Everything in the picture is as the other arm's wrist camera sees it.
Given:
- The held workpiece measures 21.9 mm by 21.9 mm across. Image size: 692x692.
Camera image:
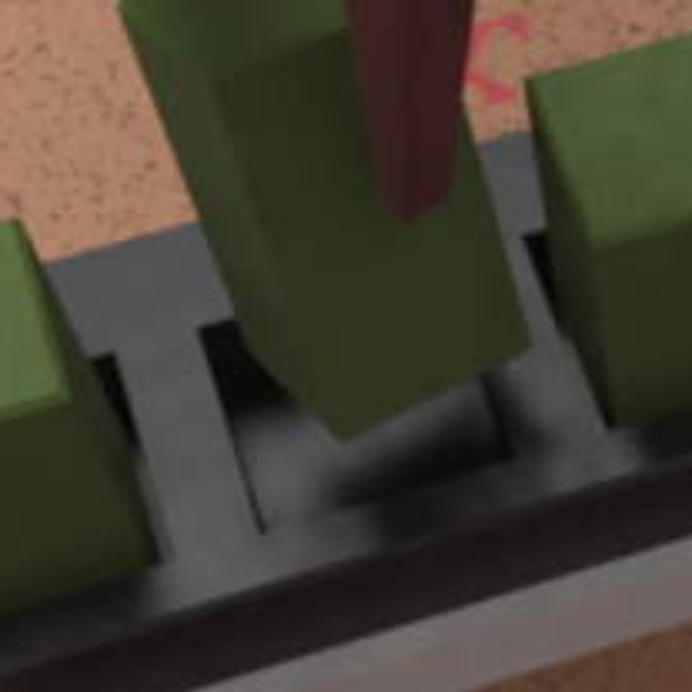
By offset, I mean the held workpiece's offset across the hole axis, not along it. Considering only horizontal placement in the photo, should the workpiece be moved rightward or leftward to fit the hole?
It should be moved leftward.
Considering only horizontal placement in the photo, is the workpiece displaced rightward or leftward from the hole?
It's displaced rightward.
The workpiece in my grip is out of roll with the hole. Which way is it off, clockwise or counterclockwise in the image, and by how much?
Counterclockwise, by 15.6°.
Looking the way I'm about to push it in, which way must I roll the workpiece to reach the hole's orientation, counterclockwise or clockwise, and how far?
Clockwise, 15.6°.
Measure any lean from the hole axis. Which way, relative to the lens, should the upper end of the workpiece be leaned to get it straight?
Toward the lens
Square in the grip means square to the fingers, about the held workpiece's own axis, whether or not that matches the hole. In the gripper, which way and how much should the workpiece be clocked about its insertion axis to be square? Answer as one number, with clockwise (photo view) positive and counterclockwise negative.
-12.7°
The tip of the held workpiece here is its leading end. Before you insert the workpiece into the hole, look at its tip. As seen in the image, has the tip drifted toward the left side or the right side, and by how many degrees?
The right side, 2.3 degrees
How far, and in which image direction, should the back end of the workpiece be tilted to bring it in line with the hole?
2.3° to the right
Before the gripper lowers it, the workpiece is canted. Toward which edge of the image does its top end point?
Left
